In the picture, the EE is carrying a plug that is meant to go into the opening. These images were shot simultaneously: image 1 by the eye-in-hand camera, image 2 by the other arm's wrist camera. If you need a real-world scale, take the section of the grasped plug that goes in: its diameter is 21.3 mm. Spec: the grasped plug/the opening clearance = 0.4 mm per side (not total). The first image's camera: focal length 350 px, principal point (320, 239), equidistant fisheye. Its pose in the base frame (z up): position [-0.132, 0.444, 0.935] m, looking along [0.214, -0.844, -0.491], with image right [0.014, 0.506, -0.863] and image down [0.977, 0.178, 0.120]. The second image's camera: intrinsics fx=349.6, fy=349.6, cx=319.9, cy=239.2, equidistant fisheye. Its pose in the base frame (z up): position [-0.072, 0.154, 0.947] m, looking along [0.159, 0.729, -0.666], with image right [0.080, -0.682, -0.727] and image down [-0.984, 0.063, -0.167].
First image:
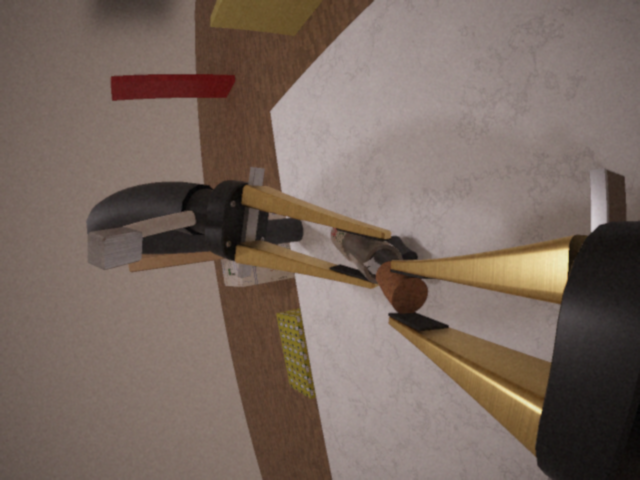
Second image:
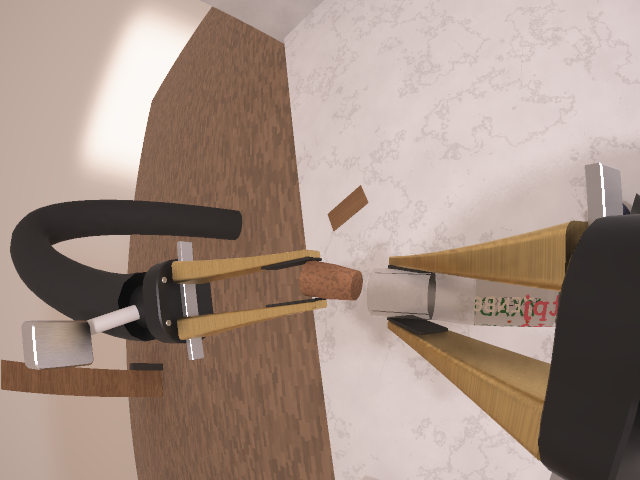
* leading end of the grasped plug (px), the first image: (388, 274)
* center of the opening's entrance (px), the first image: (383, 264)
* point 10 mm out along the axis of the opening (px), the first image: (388, 269)
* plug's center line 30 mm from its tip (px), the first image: (408, 294)
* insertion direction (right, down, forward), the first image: [-0.17, -0.21, 0.96]
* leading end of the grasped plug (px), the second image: (356, 285)
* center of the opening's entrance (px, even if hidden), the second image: (374, 291)
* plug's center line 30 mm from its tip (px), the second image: (312, 278)
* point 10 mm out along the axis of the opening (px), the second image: (357, 290)
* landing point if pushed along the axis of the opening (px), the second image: (374, 286)
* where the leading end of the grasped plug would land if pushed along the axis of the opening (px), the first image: (383, 269)
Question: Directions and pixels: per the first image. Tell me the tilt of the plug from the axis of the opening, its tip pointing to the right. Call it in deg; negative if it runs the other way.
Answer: -2
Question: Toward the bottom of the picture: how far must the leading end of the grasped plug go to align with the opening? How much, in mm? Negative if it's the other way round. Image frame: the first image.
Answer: -3
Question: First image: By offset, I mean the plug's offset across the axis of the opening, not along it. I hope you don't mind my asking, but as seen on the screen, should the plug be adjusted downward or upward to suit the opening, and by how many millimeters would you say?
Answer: Upward, 3 mm
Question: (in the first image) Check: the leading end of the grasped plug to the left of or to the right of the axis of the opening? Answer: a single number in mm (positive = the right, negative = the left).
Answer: 0
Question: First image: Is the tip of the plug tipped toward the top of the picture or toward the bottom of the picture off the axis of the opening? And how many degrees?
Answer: up, 5 degrees
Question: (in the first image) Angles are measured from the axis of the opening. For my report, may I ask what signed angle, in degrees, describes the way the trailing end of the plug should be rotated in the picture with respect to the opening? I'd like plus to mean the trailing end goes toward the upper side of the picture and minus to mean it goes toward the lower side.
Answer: +5°
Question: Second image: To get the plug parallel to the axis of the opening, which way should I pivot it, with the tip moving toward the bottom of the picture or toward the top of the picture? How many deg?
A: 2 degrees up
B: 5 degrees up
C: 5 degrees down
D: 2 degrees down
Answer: B
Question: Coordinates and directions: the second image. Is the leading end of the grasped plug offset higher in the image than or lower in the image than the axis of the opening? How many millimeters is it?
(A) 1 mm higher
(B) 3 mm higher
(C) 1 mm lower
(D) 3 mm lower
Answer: B
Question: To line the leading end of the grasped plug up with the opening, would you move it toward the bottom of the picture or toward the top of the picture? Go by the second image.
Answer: down
